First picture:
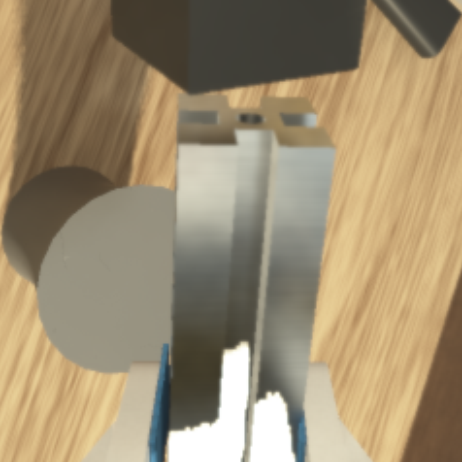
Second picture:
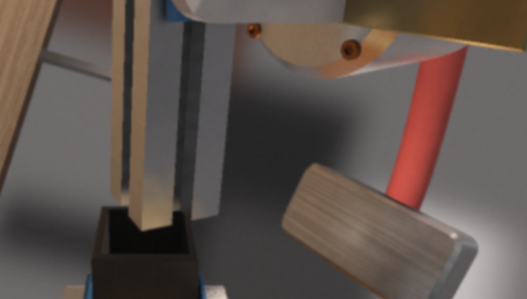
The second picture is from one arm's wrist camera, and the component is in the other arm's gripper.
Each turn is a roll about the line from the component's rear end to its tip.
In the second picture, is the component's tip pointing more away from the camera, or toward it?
away
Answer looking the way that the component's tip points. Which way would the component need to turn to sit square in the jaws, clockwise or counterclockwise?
counterclockwise
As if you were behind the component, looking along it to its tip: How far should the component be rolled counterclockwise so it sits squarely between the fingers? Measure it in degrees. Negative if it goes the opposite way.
5
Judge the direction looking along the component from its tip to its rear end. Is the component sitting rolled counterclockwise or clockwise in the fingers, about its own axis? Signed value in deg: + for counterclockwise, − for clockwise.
5
